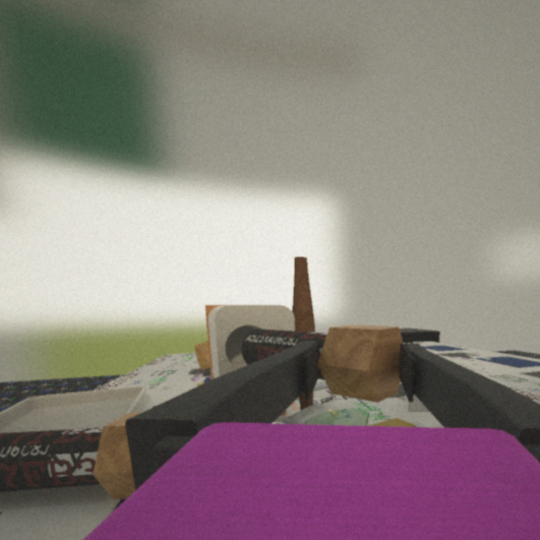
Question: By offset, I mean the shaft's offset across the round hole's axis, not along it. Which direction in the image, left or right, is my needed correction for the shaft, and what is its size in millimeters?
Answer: Left, 4.9 mm

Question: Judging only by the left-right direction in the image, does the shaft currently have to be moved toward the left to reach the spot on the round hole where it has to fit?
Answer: Yes

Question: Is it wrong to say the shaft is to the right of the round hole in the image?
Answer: No

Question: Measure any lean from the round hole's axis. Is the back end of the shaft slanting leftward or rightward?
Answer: It slants rightward.

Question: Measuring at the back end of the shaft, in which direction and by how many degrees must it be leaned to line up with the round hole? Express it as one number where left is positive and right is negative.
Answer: +26°
